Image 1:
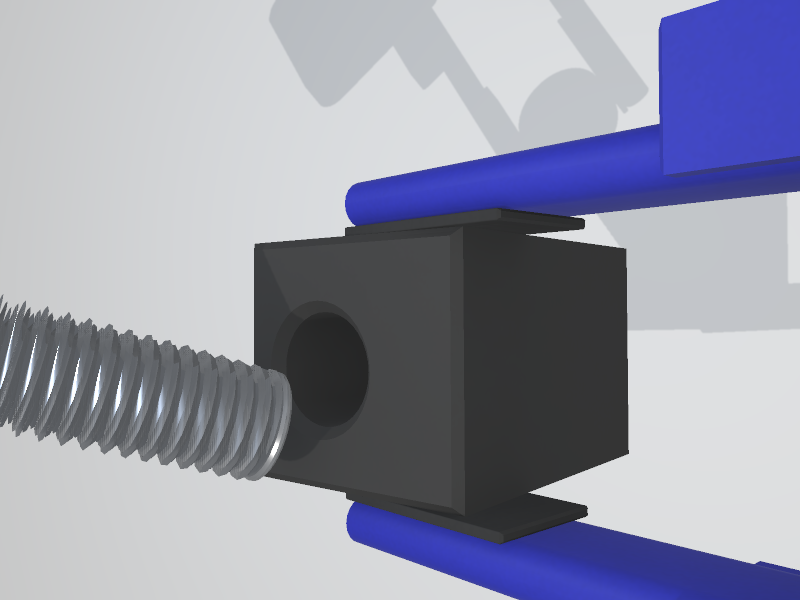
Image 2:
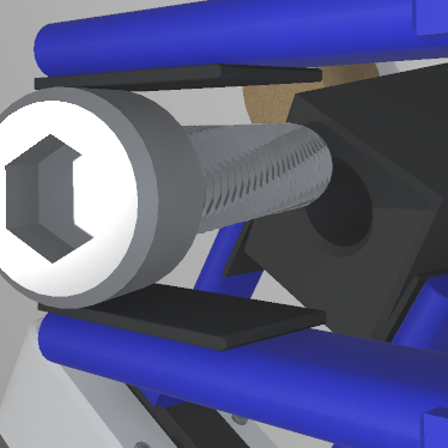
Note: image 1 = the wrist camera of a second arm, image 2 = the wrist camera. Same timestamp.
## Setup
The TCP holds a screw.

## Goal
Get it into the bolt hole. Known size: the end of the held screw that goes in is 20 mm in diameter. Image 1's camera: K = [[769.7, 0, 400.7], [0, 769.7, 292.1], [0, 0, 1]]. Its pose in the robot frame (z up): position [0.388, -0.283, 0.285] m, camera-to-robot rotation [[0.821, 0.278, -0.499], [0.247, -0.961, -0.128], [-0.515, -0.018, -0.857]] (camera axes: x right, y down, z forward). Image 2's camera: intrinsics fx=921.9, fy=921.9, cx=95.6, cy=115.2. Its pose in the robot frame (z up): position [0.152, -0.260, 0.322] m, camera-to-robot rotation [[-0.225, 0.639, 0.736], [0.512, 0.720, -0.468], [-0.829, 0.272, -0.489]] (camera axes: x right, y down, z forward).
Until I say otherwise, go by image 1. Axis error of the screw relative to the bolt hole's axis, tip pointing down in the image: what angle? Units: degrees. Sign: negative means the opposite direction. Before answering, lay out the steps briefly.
Tip at (267, 426)
30 mm back along its center line: (93, 385)
If it were straight, that would be at (110, 452)
The difference has a component of 68.6 px up in the image
At about 6.68 px/mm, that's 68.6 / 6.68 = 10.3 mm
Its tail end leans asin(10.3 / 30) = 20° that way, so its tip points down in the image
=> 20

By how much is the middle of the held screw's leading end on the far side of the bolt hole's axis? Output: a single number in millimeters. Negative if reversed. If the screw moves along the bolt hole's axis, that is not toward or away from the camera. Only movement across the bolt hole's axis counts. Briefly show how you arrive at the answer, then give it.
Image 1: tip at (267, 426), bolt hole at (317, 370)
Image 2: tip at (292, 165), bolt hole at (330, 205)
Let g be the gap along the axis, d the offset away from image 1's camera, and s the offset downward in image 1
s ≈ 8.6 mm
In image 1 it looks 9.4 mm out along the axis: 0.71 g + 0.7 d - 0.03 s = 9.4
In image 2 it looks 5.2 mm out along the axis: 0.69 g - 0.46 d + 0.56 s = 5.2
Solving: g = 5.8 mm, d = 7.9 mm
=> 7.9

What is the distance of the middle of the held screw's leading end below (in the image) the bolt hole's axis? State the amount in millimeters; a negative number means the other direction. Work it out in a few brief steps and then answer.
Tip at (267, 426), bolt hole at (317, 370)
Gap along the axis ≈ 5.8 mm
Pushed straight in, it lands at (292, 422)
Its miss has a component of 48.4 px down in the image
Scale that way ≈ 5.64 px/mm
Offset = 48.4 / 5.64 = 8.6 mm
=> 8.6

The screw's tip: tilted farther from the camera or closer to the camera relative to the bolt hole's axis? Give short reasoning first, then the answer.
If it were straight, the screw would be seen about 49° from end-on
It's seen about 68° from end-on
Its tail end leans 68 - 49 = 19° farther from the camera, so its tip points closer to the camera
=> closer
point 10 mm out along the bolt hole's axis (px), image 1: (274, 374)
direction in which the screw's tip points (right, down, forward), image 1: [0.83, 0.30, 0.48]
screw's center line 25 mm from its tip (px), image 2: (254, 170)
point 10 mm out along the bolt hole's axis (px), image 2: (301, 215)
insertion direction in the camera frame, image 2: [0.81, -0.15, 0.56]
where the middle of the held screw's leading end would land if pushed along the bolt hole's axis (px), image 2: (309, 160)

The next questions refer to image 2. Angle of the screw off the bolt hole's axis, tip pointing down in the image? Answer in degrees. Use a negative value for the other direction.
1

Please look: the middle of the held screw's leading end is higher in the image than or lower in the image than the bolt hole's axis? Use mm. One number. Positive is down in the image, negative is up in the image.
-11.5
